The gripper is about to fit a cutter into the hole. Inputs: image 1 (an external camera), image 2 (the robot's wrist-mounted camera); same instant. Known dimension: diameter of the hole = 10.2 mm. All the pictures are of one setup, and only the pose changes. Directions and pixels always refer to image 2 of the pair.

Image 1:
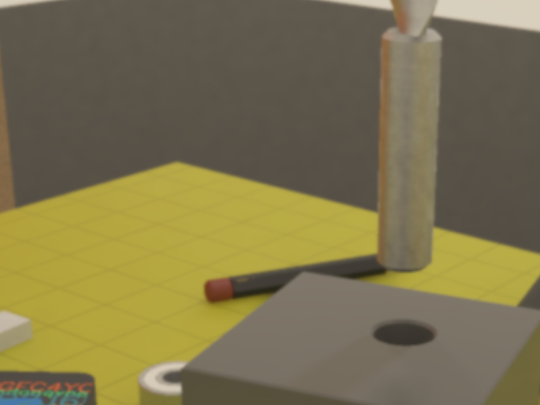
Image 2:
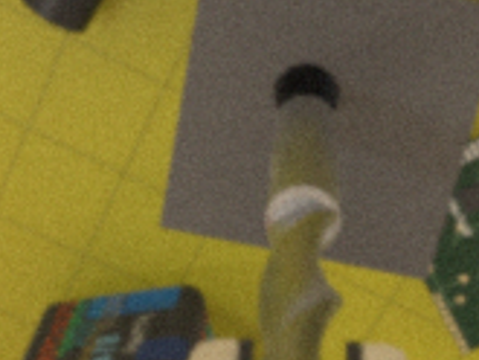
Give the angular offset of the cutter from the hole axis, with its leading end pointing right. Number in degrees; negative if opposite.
0.0
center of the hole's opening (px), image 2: (307, 96)
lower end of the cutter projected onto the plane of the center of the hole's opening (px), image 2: (306, 98)

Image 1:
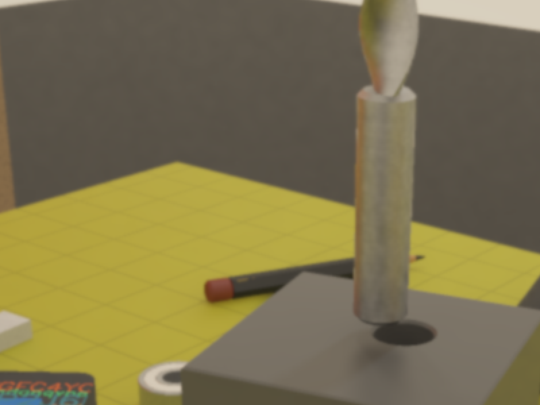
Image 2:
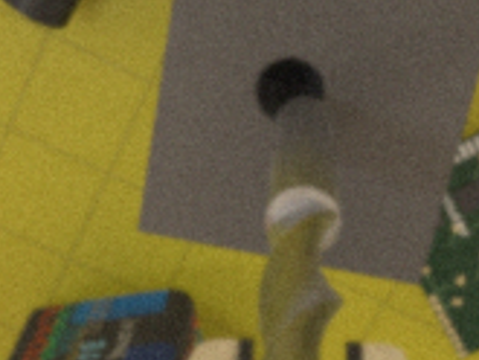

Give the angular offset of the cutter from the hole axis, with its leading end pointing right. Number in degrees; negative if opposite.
0.0
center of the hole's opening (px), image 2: (290, 93)
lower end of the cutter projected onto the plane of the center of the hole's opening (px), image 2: (305, 117)

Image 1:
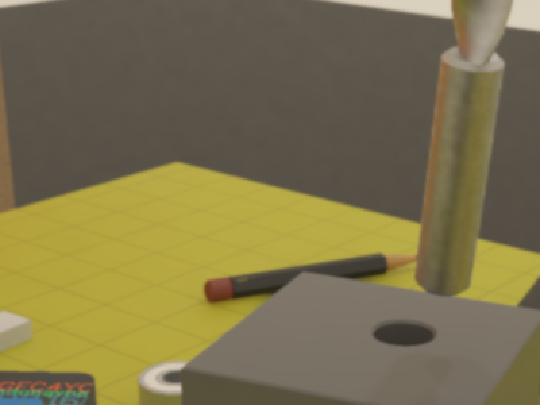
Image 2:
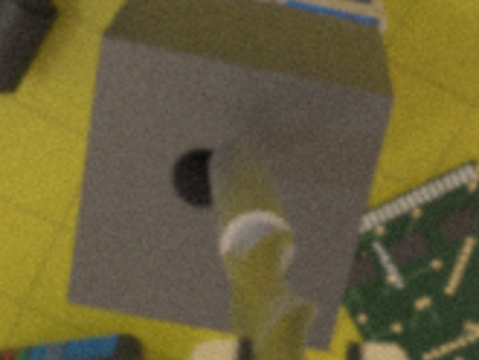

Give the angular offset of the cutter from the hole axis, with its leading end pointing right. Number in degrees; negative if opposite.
-5.9
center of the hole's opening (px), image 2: (203, 179)
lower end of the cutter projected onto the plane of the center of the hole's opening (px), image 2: (243, 140)

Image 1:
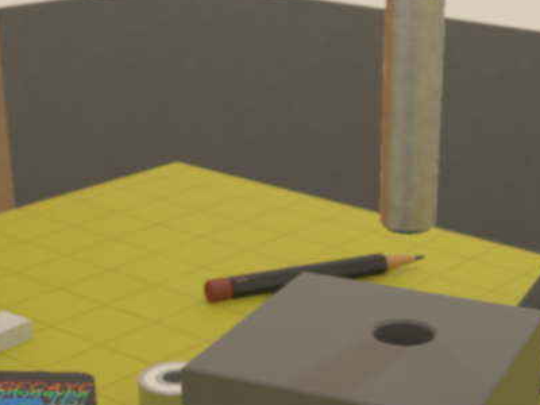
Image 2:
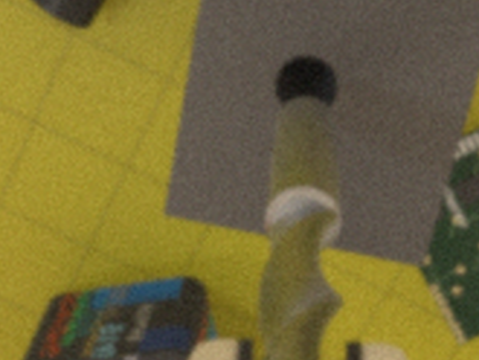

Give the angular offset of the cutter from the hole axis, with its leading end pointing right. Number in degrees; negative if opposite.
0.0
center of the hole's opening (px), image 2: (306, 88)
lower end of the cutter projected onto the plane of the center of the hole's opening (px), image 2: (306, 88)

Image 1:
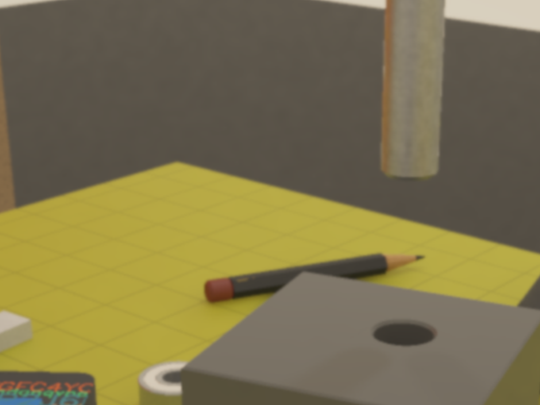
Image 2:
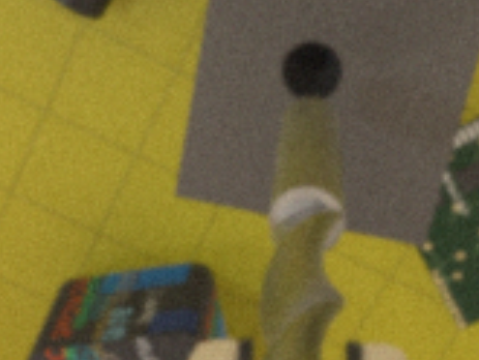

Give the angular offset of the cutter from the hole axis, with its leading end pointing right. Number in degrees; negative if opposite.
+0.4
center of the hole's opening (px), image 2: (312, 73)
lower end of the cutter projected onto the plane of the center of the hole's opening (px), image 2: (312, 73)

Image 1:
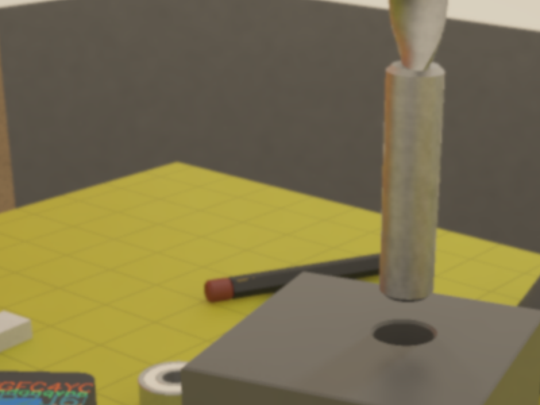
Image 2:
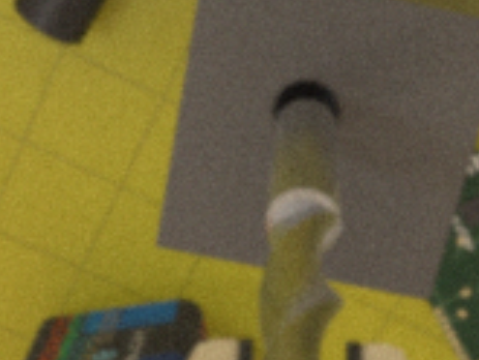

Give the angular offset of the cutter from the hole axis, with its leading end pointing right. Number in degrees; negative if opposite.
0.0
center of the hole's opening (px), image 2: (306, 114)
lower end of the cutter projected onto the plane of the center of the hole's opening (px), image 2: (306, 112)
